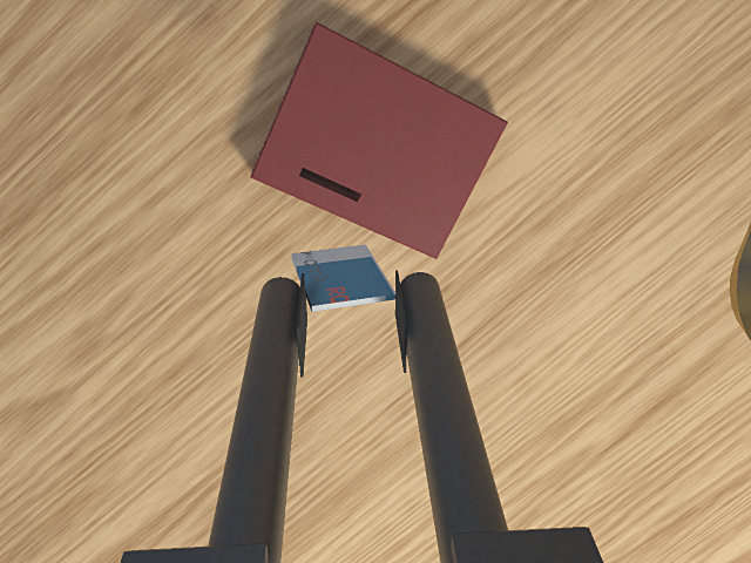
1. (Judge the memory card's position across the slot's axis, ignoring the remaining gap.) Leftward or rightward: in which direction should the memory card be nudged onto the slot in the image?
Rightward

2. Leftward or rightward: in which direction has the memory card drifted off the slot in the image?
Leftward

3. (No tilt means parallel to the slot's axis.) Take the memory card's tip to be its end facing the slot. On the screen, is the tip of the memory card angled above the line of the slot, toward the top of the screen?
Yes

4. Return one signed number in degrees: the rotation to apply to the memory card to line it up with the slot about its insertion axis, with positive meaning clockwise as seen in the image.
28

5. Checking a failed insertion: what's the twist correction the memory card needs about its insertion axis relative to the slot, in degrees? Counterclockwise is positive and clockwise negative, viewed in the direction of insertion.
-28°

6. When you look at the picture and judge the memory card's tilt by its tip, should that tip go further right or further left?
The tip should go further right.

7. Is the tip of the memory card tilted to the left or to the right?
The tip is tilted to the left.

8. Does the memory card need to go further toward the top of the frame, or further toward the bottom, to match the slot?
Further toward the top
